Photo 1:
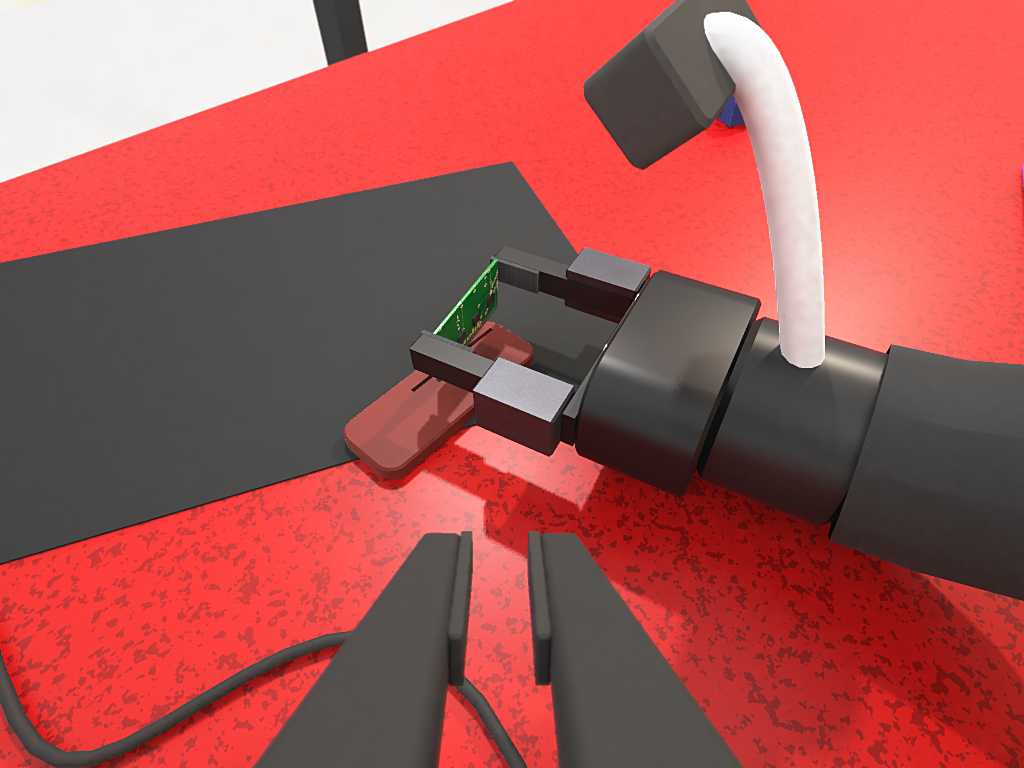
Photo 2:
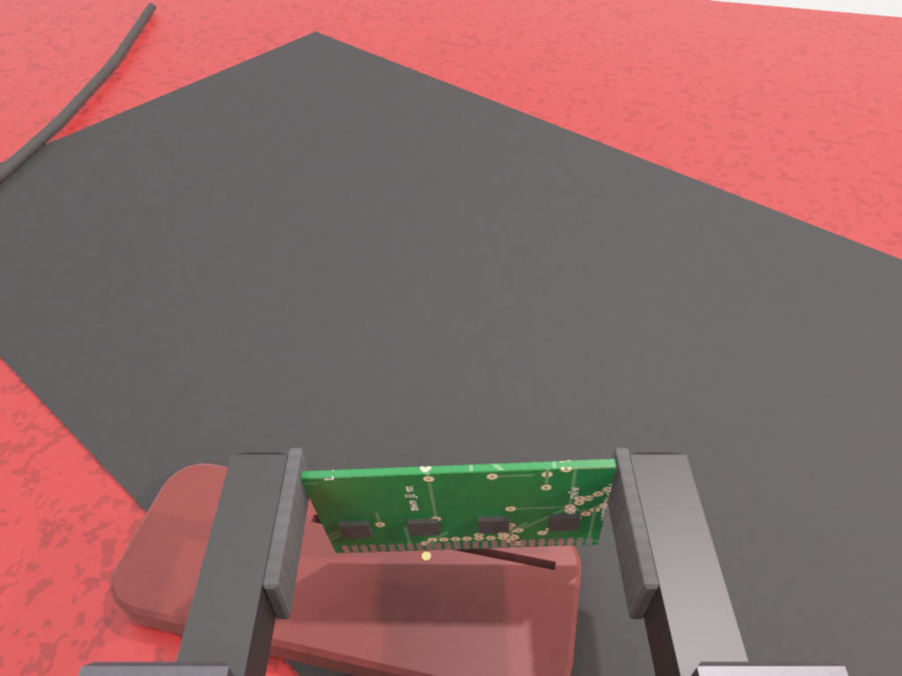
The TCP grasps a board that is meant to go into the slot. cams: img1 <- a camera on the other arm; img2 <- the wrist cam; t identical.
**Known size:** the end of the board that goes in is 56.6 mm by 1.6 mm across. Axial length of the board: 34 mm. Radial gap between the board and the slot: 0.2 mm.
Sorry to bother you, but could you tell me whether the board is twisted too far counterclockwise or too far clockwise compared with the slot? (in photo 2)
Counterclockwise
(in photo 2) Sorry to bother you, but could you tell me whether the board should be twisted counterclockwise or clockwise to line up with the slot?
Clockwise
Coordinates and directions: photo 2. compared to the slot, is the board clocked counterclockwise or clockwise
counterclockwise
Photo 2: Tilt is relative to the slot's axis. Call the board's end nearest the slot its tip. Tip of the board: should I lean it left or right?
Left.
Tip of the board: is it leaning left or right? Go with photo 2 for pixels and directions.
Right.
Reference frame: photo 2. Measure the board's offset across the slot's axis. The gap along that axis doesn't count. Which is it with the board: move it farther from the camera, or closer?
Move it farther from the camera, 4.8 mm.
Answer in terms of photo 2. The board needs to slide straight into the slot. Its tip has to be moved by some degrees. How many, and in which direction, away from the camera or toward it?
3.9 degrees, toward the camera.
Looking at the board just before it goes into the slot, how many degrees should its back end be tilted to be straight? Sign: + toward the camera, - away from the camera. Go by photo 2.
-3.9°
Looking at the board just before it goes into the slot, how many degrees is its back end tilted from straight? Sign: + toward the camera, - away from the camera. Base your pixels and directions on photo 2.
+3.9°
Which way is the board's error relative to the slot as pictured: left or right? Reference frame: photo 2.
Right
